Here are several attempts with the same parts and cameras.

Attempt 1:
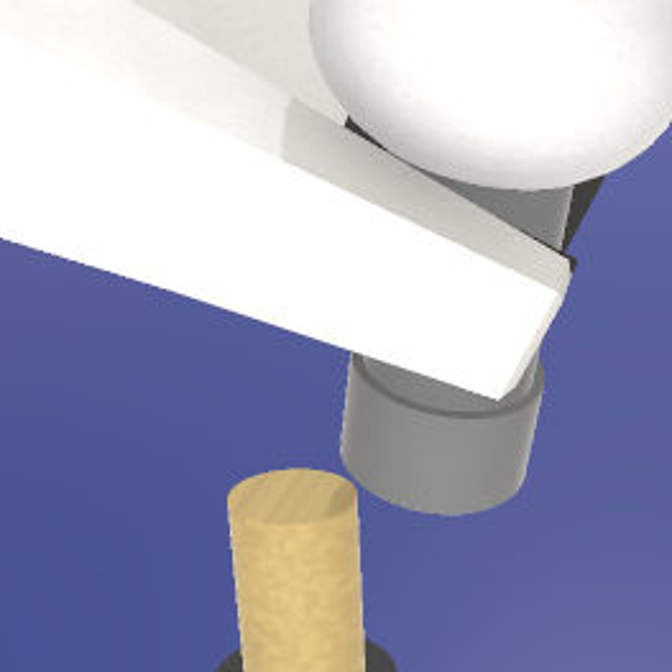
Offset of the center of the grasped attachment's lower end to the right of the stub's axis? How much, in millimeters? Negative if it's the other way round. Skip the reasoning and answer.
16.0

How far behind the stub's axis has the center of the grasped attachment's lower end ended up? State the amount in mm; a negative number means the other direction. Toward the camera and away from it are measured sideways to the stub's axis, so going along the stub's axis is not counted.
3.0
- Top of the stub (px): x=292, y=495

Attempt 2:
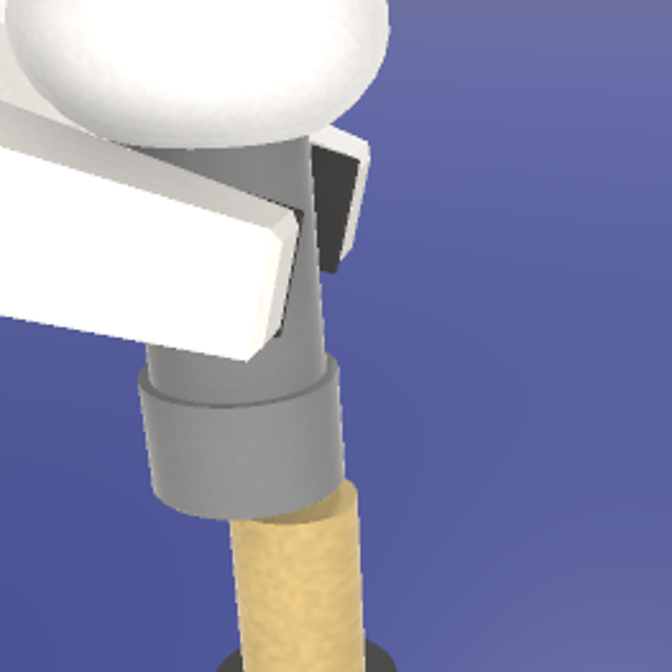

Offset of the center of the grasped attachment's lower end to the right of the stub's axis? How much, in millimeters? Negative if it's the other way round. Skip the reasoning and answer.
-4.6

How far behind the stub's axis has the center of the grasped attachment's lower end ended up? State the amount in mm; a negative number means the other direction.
1.9
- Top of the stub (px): x=292, y=495

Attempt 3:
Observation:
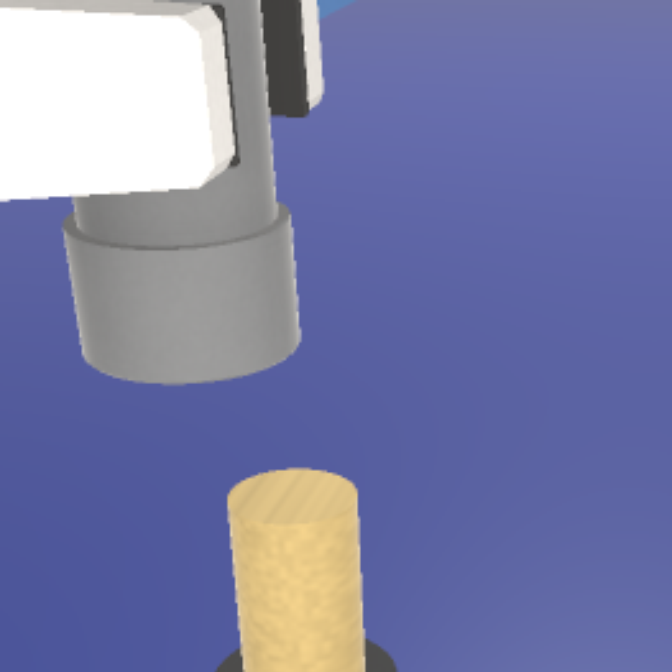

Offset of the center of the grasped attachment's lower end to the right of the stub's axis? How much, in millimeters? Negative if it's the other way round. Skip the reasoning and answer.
-9.0

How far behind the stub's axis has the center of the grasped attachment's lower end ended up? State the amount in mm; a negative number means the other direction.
-6.9
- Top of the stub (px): x=292, y=495
